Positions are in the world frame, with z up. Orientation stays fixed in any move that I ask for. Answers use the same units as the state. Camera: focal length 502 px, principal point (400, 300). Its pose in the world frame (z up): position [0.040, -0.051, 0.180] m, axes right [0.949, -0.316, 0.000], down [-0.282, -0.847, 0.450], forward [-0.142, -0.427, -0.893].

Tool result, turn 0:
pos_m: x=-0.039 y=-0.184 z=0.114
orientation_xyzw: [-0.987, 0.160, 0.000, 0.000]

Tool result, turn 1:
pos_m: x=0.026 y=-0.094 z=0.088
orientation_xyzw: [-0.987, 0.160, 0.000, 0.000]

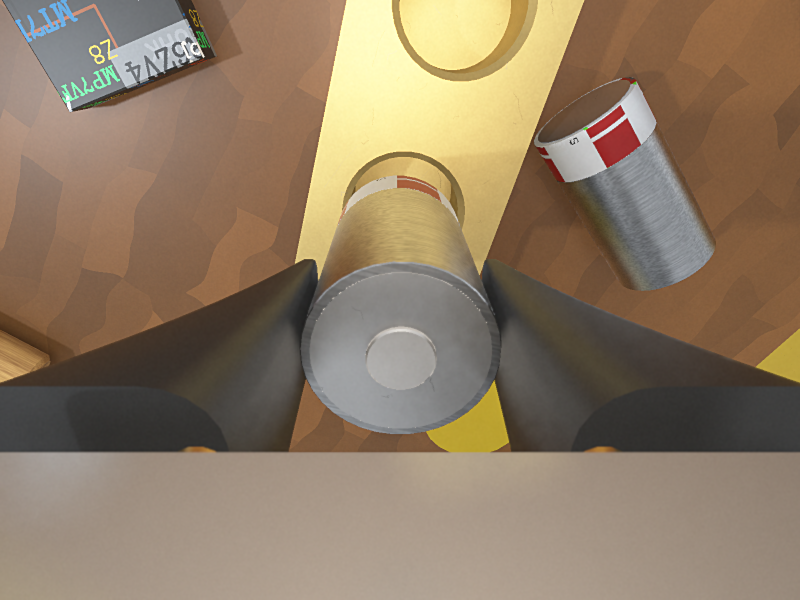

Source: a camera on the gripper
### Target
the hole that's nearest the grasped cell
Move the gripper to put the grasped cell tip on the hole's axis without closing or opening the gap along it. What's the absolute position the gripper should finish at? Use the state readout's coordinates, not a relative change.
x=0.028 y=-0.094 z=0.088
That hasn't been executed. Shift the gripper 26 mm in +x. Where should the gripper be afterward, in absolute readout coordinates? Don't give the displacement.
x=0.052 y=-0.094 z=0.088
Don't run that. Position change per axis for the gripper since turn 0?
x=0.065 y=0.090 z=-0.026
